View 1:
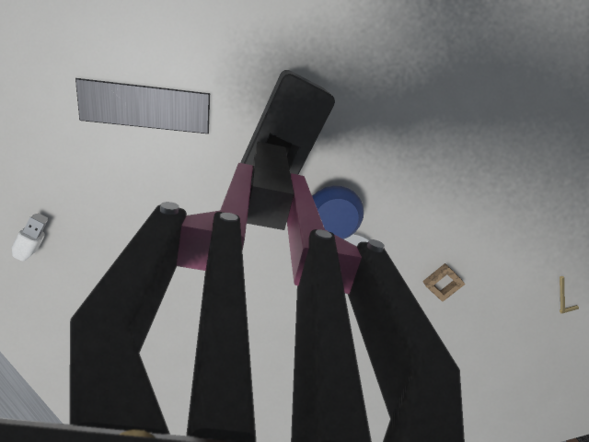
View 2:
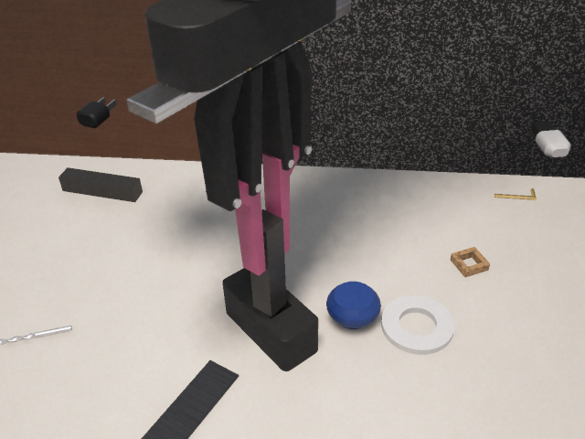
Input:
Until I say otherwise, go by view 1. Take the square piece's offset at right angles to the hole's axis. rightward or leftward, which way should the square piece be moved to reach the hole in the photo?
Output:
rightward

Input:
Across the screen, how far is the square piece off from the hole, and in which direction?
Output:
5 mm to the left

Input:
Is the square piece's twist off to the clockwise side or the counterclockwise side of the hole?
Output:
counterclockwise

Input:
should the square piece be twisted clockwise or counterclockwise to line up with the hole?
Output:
clockwise

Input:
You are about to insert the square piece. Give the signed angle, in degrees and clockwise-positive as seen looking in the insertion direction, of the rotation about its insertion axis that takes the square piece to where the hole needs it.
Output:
+13°
